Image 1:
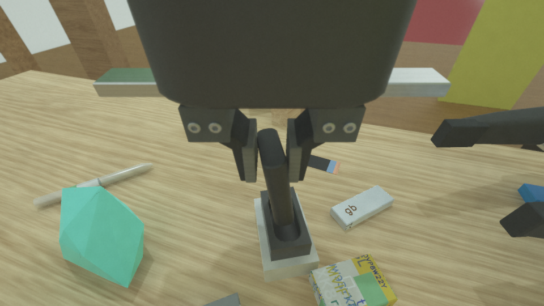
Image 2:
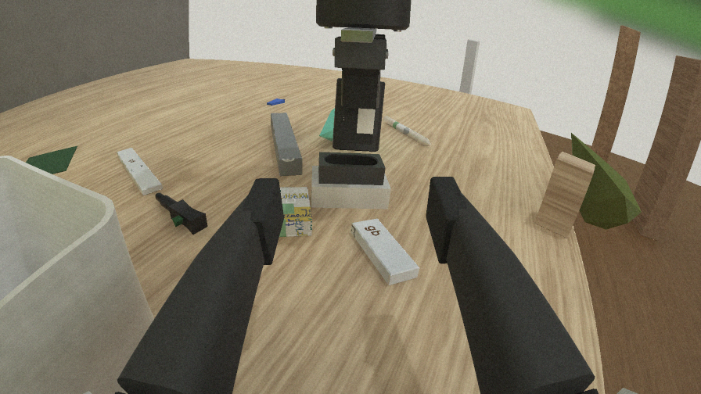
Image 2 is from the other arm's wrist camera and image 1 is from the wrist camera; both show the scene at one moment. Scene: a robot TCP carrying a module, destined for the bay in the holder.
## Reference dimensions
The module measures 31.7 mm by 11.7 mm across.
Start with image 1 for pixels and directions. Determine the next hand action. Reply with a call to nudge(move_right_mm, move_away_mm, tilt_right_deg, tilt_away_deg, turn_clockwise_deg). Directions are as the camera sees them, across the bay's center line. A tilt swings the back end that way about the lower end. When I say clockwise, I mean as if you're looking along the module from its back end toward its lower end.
nudge(2.0, -2.1, 7, 1, 0)
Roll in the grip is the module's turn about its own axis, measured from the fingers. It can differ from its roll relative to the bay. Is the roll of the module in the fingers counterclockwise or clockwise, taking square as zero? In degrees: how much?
counterclockwise, 10°
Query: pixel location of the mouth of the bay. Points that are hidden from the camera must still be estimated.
(283, 214)
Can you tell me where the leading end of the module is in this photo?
(280, 204)
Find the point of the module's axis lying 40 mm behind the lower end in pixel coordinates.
(271, 156)
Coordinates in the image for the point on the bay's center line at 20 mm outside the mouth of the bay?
(284, 193)
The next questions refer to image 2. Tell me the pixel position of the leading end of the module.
(355, 148)
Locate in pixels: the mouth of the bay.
(351, 159)
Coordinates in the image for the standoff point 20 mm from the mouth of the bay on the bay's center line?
(353, 132)
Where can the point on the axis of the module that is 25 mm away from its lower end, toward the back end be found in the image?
(358, 112)
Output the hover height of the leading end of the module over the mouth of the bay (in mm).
7 mm
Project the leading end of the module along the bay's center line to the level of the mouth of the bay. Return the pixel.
(354, 158)
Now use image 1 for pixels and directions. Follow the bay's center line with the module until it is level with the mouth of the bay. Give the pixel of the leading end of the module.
(280, 211)
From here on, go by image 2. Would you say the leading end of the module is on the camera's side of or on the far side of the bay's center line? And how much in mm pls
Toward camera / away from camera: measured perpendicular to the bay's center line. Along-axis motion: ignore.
far side, 2 mm
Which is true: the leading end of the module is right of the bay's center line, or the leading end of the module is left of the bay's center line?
right
